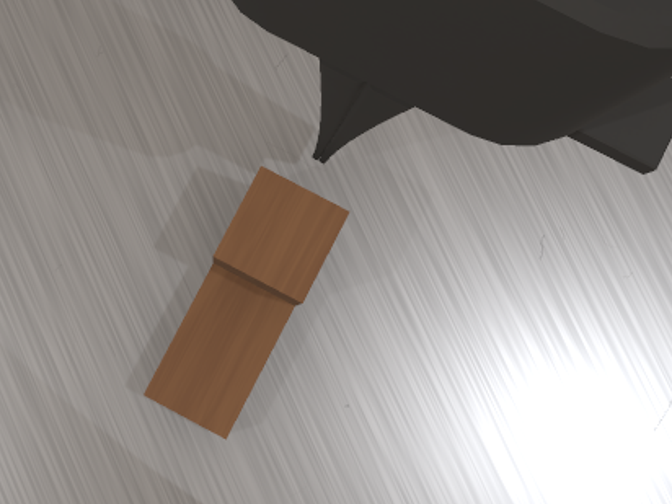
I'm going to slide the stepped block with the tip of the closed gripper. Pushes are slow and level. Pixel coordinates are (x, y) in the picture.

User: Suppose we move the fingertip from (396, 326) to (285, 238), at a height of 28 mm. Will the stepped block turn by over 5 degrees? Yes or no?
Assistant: Yes
